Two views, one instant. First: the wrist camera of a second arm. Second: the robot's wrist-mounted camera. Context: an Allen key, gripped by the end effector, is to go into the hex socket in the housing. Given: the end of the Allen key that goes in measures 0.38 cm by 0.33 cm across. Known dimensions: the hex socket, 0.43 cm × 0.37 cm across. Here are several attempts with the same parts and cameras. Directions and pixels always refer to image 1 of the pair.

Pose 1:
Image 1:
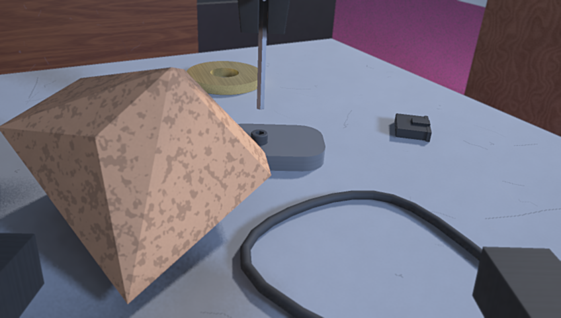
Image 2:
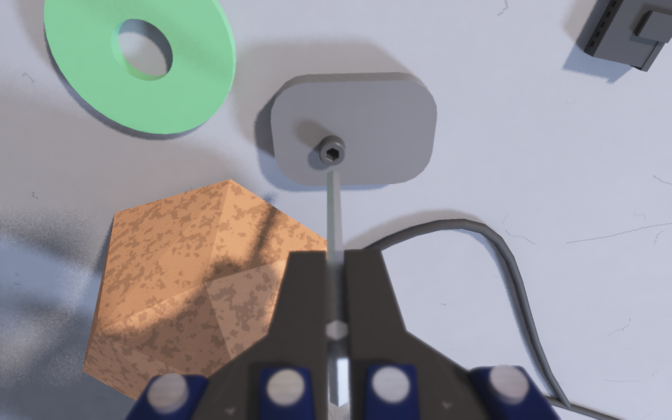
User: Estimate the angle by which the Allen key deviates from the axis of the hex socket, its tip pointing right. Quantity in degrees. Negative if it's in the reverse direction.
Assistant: 0
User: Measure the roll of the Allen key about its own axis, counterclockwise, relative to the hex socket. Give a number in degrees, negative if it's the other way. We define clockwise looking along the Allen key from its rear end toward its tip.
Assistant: 0
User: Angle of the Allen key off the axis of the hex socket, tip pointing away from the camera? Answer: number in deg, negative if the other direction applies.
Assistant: 0
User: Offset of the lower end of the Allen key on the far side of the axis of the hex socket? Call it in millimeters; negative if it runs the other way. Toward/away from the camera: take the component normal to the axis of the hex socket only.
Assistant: 0.0
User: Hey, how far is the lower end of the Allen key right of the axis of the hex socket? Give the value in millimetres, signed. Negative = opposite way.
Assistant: 0.0
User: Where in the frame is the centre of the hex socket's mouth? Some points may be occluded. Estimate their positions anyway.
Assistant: [259, 132]
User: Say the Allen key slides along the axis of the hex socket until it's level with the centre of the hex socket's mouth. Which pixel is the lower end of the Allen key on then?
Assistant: [259, 132]
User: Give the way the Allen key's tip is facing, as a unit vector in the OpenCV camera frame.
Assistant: [-0.05, 0.88, 0.48]
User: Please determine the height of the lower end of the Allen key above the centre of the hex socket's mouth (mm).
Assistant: 12.0 mm

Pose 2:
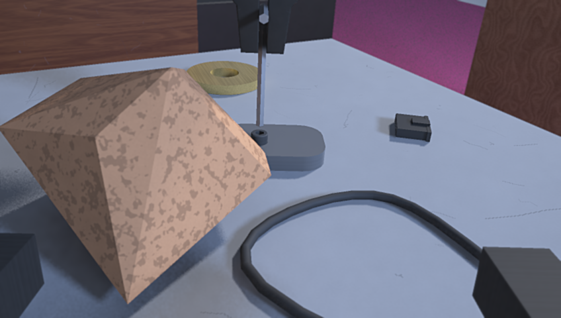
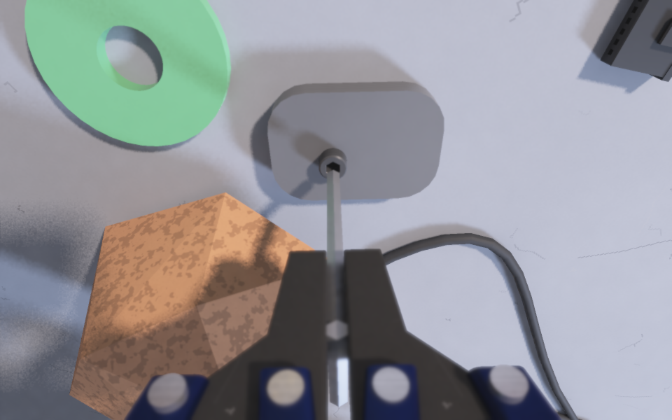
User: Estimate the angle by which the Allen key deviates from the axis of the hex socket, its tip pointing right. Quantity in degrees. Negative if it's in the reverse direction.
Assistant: 0
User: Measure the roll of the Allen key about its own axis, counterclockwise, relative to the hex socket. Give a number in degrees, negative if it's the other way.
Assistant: 0
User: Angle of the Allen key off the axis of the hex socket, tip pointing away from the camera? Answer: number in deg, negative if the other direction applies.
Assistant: 0
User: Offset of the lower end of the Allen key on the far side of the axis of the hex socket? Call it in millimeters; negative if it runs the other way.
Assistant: 0.0
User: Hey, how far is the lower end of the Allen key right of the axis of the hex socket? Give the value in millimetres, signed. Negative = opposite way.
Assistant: 0.0
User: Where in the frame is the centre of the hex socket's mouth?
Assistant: [259, 132]
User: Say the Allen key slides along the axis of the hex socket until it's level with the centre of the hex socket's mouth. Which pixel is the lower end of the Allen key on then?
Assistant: [259, 132]
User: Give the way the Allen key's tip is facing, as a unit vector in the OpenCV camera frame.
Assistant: [-0.05, 0.88, 0.48]
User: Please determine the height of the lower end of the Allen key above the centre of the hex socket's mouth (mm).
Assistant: 3.7 mm

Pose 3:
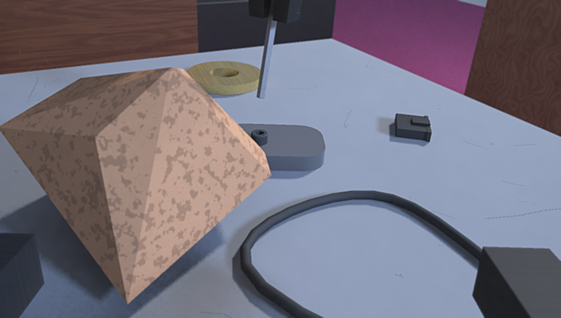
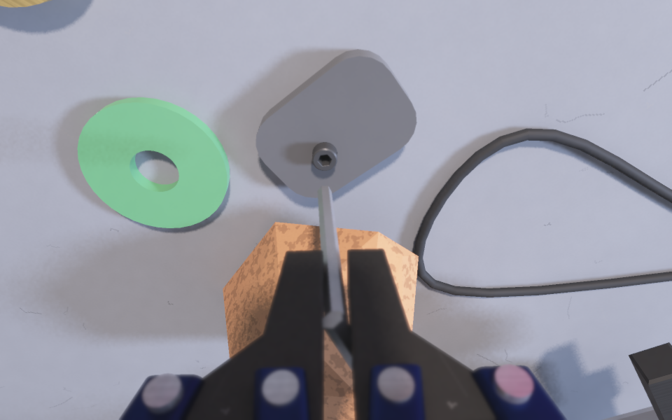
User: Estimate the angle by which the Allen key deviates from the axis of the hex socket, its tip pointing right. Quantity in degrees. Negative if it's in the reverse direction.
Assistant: -7
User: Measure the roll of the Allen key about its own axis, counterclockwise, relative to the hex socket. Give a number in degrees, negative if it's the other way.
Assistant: -13
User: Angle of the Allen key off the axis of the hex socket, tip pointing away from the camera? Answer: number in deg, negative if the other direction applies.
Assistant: -5
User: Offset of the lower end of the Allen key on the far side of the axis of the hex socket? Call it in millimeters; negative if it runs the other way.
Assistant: -0.1
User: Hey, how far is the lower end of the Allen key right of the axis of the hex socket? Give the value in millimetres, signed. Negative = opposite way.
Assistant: -0.1
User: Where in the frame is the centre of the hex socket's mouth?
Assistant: [259, 132]
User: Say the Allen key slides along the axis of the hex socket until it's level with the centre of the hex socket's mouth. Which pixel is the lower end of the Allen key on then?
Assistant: [259, 132]
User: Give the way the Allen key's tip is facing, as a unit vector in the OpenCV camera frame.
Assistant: [-0.17, 0.90, 0.40]
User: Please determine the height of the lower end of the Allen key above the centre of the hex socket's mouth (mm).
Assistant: 17.1 mm

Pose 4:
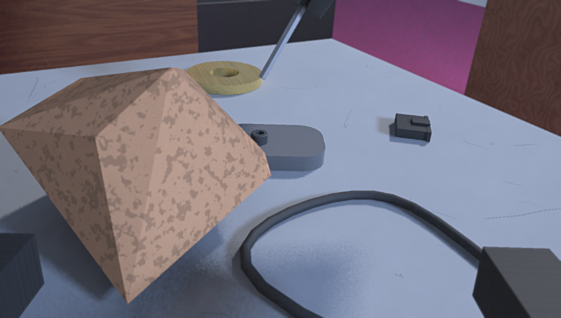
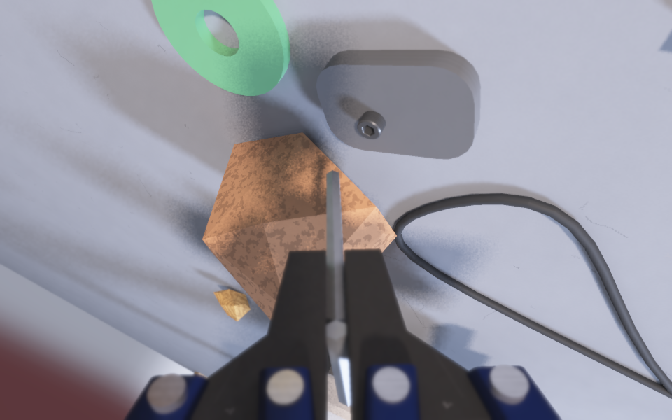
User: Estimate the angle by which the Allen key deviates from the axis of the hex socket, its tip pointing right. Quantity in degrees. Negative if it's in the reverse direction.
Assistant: -28
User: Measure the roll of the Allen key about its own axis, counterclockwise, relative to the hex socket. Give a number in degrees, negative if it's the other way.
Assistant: -5
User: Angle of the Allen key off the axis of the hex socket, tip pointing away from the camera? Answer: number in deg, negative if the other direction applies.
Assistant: -16
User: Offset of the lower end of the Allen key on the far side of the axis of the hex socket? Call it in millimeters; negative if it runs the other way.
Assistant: 5.3
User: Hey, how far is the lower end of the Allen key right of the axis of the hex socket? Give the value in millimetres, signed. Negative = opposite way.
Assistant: 0.2
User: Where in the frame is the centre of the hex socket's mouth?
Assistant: [259, 132]
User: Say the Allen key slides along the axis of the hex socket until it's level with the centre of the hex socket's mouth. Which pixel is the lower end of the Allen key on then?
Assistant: [260, 127]
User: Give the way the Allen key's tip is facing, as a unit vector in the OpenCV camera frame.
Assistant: [-0.51, 0.84, 0.17]
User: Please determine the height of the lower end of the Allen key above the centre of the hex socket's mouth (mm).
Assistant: 24.1 mm

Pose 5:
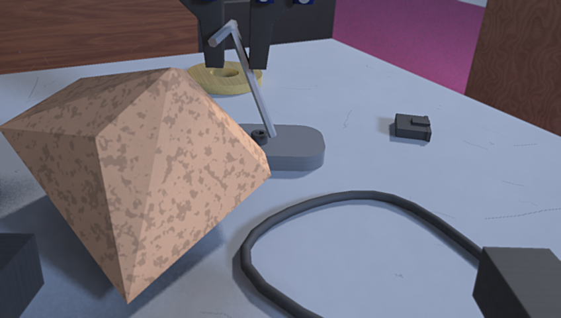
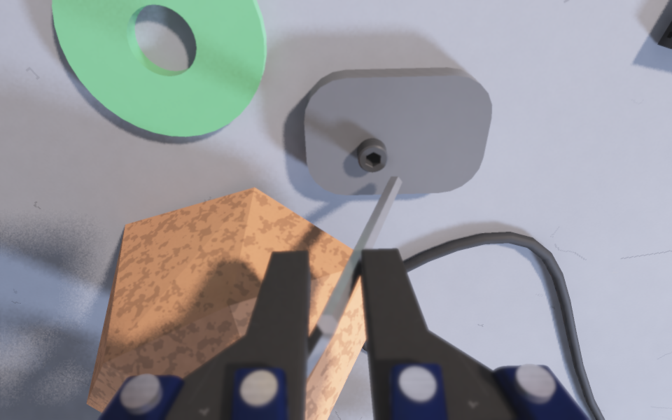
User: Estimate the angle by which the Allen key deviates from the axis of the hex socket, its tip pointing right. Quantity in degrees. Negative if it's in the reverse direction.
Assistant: 21
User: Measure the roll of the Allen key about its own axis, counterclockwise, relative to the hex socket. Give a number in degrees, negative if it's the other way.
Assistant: -21
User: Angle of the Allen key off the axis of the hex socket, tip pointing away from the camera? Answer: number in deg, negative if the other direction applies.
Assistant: 1
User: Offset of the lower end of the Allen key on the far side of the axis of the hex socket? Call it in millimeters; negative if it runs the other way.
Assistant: -5.7
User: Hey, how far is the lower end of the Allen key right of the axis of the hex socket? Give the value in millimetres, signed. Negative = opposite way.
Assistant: 6.1
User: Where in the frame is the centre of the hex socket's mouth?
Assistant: [259, 132]
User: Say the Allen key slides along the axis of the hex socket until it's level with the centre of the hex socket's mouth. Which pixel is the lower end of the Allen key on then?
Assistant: [272, 138]
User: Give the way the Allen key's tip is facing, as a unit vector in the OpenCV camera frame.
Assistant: [0.31, 0.83, 0.47]
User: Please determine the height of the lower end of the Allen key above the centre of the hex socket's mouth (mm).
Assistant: 1.2 mm
